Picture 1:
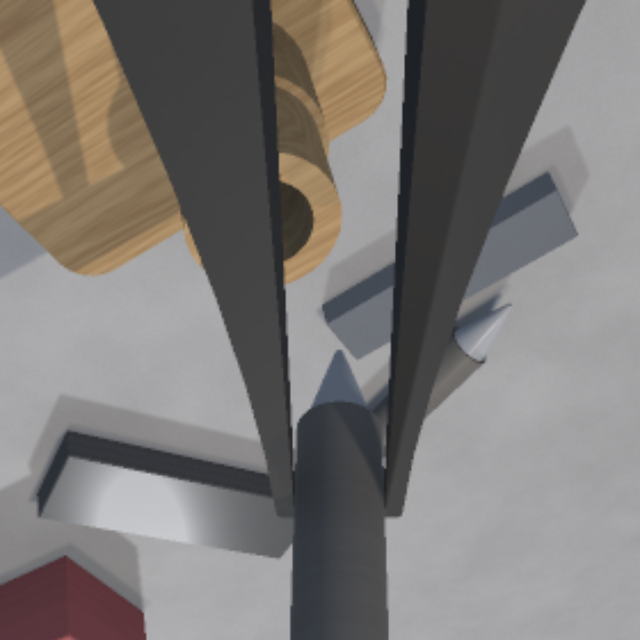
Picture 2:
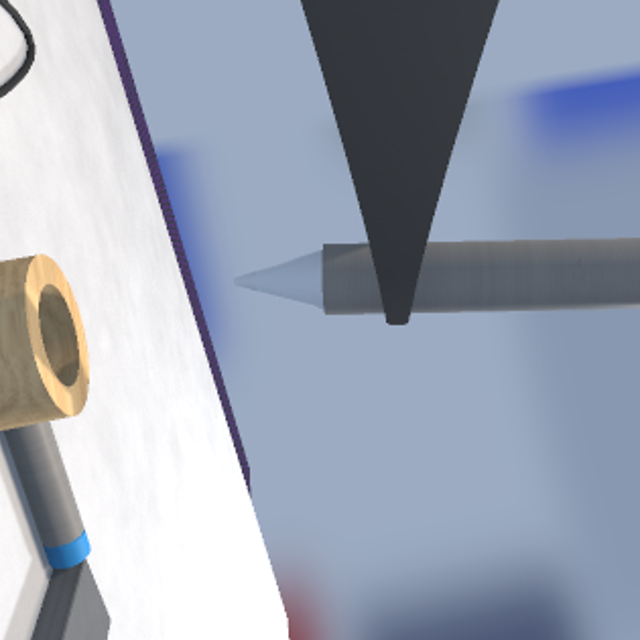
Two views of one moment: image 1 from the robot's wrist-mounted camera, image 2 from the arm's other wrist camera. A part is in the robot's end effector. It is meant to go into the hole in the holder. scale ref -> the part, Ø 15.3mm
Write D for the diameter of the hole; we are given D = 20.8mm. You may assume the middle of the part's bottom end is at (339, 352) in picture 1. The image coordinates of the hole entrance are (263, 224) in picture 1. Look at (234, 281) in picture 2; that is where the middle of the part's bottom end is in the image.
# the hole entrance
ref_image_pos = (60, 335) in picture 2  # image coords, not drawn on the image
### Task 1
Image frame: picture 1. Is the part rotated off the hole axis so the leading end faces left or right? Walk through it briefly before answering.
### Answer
Leading end at (339, 352)
50 mm back along its center line: (339, 575)
If it were straight, that would be at (397, 567)
The difference has a component of 58.6 px left
At about 6.22 px/mm, that's 58.6 / 6.22 = 9.4 mm
Its tail end leans asin(9.4 / 50) = 11° that way, so its leading end points right
Answer: right
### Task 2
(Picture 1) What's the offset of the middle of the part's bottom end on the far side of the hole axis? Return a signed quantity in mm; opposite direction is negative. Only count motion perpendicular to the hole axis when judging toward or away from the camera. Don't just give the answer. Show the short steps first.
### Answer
Picture 1: leading end at (339, 352), hole at (263, 224)
Picture 2: leading end at (234, 281), hole at (60, 335)
Let g be the gap along the axis, d the offset away from picture 1's camera, and s the offset to the right in picture 1
s ≈ 8.2 mm
In picture 1 it looks 25.4 mm out along the axis: 0.6 g + 0.8 d - 0.03 s = 25.4
In picture 2 it looks 35.8 mm out along the axis: 0.95 g + 0.27 d + 0.14 s = 35.8
Solving: g = 34.8 mm, d = 6.0 mm
Answer: 6.0
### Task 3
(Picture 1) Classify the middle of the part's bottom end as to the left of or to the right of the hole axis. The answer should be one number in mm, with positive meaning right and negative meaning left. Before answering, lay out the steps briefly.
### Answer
Leading end at (339, 352), hole at (263, 224)
Gap along the axis ≈ 34.6 mm
Pushed straight in, it lands at (308, 238)
Its miss has a component of 39.7 px right
Scale that way ≈ 4.83 px/mm
Offset = 39.7 / 4.83 = 8.2 mm
Answer: 8.2
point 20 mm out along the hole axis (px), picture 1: (278, 288)
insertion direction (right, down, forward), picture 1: [-0.19, -0.80, 0.56]
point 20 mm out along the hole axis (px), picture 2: (161, 316)
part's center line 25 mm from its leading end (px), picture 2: (351, 279)
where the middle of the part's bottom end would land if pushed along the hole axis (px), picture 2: (69, 311)
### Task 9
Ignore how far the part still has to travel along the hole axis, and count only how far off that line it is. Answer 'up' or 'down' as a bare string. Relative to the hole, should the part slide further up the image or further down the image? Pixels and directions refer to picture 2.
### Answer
down
